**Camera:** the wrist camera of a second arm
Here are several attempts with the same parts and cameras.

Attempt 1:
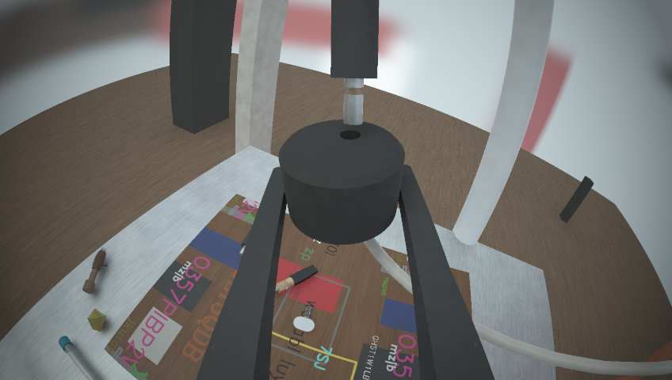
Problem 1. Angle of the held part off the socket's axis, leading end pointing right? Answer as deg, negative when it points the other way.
-1
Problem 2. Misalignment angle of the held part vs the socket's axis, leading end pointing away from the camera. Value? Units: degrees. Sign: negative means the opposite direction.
-14
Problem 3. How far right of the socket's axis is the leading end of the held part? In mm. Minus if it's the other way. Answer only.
0.8
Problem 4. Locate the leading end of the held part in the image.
(352, 123)

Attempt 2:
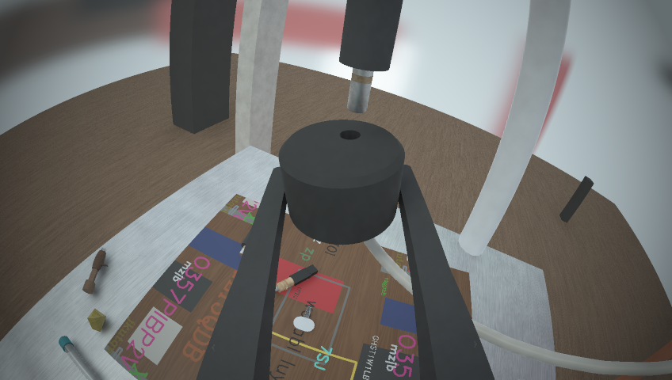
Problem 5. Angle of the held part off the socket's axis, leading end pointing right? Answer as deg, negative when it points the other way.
-8
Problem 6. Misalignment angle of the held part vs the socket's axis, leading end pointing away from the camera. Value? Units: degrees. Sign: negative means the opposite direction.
2
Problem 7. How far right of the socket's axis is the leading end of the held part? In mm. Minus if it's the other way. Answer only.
1.9
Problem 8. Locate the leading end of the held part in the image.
(356, 109)
